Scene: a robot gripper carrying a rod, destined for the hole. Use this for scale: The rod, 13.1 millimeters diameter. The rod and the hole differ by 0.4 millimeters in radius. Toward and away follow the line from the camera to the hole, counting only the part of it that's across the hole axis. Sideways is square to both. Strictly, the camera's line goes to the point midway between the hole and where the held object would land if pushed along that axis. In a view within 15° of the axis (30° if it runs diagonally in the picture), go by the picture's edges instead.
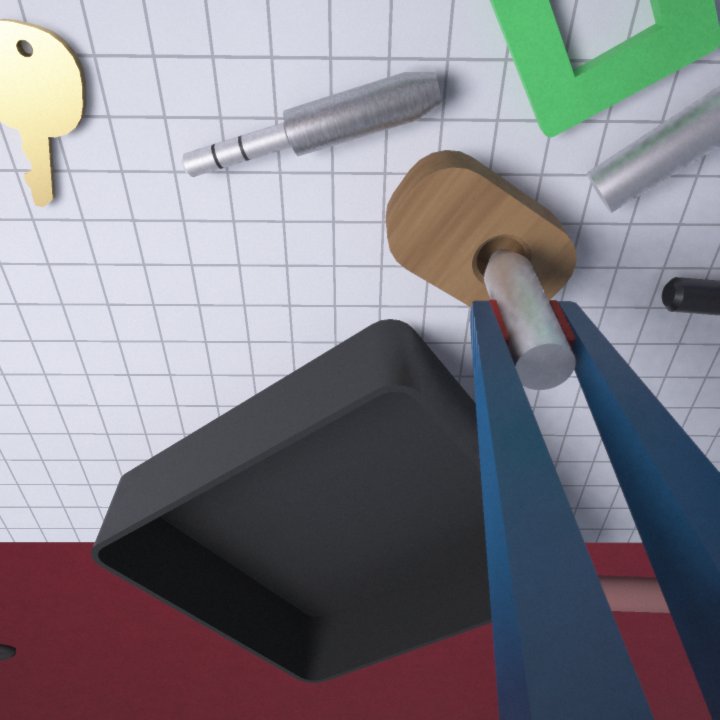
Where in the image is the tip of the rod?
(502,261)
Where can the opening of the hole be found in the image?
(501,261)
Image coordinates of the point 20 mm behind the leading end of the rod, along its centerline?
(518,299)
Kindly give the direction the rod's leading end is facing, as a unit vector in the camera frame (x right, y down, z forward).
[-0.01, -0.62, 0.79]
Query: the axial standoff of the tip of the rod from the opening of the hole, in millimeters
1.3
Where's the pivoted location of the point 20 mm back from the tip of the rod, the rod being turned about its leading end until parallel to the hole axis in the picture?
(518,299)
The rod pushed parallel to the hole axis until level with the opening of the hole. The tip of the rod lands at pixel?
(501,258)
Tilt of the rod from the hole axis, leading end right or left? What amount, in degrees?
0.1° right
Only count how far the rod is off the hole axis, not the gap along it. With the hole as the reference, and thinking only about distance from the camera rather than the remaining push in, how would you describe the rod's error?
Closer to the camera than the target
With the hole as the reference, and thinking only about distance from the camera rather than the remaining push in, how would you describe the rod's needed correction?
Further from the camera
